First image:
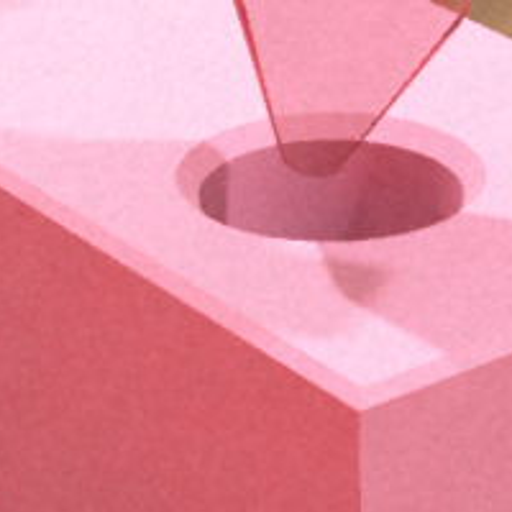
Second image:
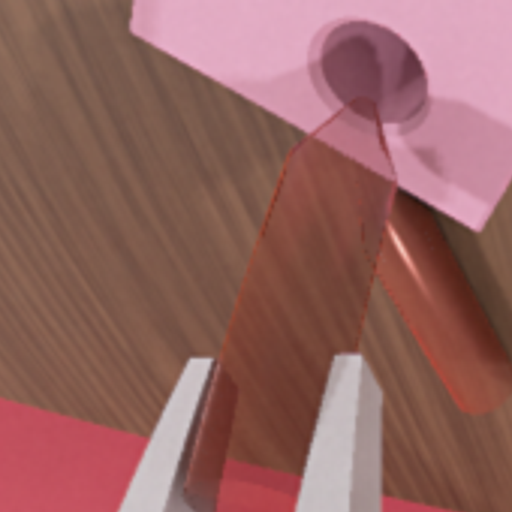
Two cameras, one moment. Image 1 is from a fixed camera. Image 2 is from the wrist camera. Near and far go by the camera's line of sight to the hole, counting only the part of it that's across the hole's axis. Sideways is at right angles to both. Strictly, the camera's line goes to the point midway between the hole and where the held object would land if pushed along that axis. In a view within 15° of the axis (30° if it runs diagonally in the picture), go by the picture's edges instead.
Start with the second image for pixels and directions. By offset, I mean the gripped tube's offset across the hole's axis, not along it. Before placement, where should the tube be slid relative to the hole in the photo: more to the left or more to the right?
It should be slid more to the left.
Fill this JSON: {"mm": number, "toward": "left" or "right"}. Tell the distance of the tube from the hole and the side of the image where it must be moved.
{"mm": 3.0, "toward": "left"}
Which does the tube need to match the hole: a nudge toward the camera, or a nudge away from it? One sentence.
It needs a nudge toward the camera.
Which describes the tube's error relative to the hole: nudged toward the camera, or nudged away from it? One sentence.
It's nudged away from the camera.
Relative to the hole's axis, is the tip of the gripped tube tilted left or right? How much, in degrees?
15° left
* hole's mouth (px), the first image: [331, 174]
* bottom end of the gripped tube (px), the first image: [310, 159]
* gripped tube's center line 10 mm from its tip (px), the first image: [329, 64]
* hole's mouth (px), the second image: [368, 79]
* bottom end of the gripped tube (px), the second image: [363, 106]
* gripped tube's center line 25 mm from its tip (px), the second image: [332, 202]
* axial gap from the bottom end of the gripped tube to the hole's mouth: 3.2 mm
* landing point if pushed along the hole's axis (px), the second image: [371, 97]
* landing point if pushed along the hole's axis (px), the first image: [311, 192]
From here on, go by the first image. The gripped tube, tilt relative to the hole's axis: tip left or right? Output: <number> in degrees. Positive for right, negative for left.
-10
